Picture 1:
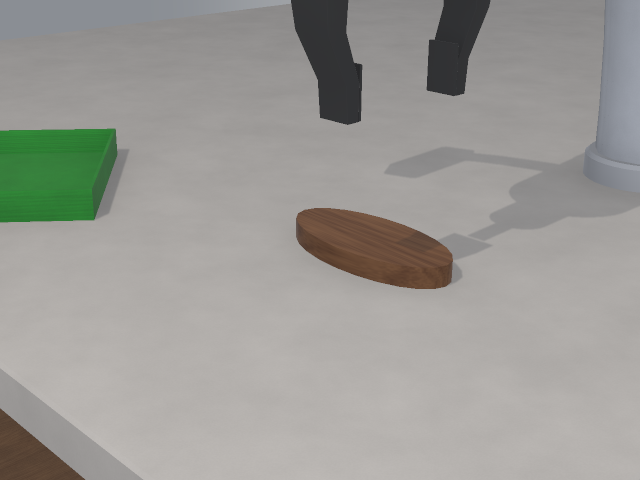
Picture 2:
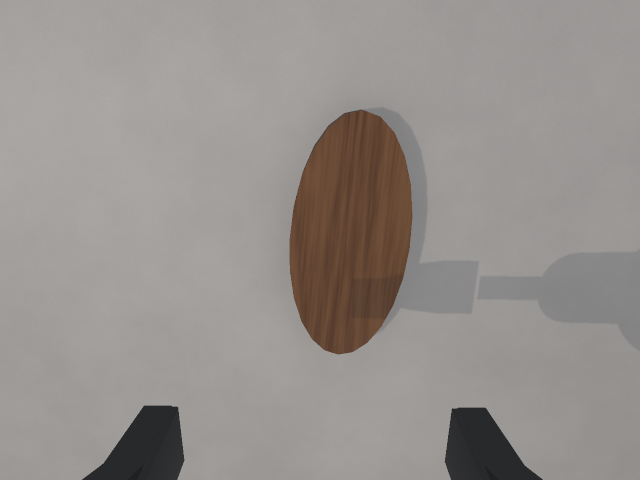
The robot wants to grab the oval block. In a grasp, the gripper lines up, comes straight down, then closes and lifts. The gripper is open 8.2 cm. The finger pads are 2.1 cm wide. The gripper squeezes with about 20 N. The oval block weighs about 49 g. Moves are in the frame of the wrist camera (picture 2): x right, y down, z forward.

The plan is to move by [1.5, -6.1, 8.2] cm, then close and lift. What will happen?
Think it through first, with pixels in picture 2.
Open fingertips: [265, 236] and [428, 237]
Their height above the table: 0.9 cm
Way in: clear.
The fingers overlap it by 0.5 cm from their tips.
Width at the pads: 5.9 cm
Once gripped, the pads press on it head-on.
Weight: about 49 g
Center of mass: [348, 239], 0.2 cm horizontally from the middle of where it's gripped
The pads can hold that.
Answer: It's held firmly, and lifts cleanly.
